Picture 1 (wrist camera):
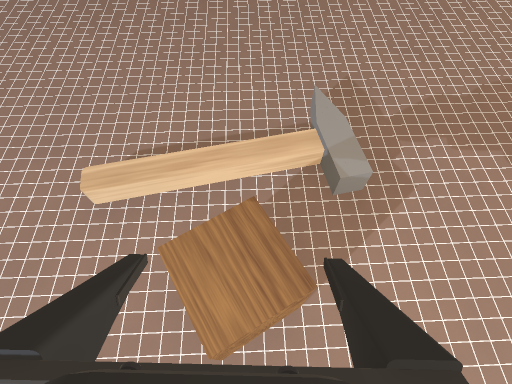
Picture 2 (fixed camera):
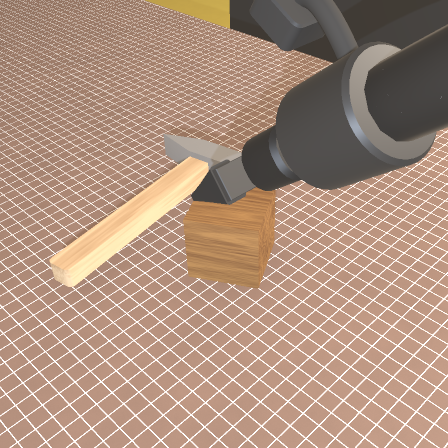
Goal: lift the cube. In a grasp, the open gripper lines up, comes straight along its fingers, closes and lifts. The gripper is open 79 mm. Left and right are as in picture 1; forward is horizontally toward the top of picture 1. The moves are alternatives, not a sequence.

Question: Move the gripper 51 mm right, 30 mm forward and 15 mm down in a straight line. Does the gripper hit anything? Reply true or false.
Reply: false

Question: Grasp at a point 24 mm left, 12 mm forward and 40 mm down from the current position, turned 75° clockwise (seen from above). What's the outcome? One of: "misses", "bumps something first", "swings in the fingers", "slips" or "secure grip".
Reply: bumps something first
